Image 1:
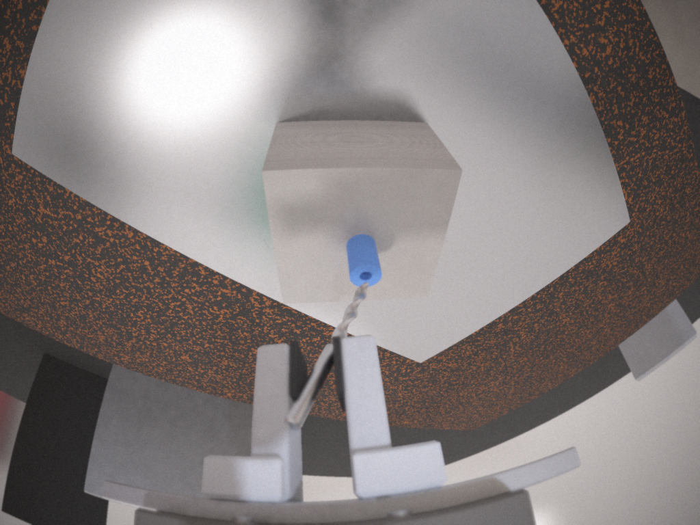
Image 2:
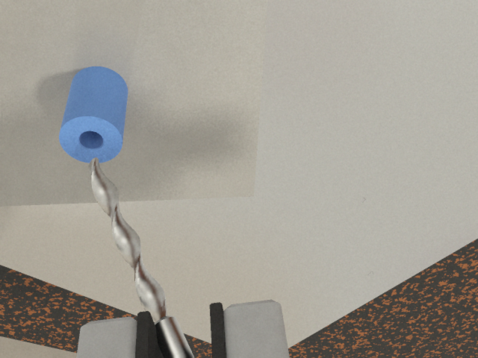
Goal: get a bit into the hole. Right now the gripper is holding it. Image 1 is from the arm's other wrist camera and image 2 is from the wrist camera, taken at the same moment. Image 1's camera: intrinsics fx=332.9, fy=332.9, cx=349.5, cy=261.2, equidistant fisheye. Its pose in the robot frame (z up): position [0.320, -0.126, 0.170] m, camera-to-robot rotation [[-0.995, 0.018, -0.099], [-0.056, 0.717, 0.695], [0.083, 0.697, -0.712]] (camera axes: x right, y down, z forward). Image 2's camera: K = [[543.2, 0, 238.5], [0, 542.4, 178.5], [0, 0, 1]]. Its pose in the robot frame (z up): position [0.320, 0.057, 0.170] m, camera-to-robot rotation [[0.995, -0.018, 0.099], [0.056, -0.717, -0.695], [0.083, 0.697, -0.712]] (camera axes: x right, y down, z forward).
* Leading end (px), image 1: (365, 286)
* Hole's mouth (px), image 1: (365, 276)
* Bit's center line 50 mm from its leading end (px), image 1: (319, 374)
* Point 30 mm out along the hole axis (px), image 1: (375, 335)
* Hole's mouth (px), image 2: (91, 140)
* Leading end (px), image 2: (93, 164)
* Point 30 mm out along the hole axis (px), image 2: (73, 245)
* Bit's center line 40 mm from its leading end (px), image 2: (166, 329)
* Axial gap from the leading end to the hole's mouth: 0.0067 m
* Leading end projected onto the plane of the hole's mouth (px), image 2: (96, 144)
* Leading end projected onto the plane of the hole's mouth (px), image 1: (363, 274)
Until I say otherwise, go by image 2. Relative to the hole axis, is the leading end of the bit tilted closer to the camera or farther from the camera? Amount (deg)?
Closer, 8.1 deg
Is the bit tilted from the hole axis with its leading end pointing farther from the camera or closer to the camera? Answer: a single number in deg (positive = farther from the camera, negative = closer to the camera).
-8.1
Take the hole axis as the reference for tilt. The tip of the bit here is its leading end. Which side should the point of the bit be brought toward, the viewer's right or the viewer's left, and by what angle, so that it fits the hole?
The viewer's right, 26.1°
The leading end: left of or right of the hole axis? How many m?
Right, 0.0013 m
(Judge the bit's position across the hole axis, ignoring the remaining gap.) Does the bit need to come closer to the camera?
Yes.
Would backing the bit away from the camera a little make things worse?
Yes
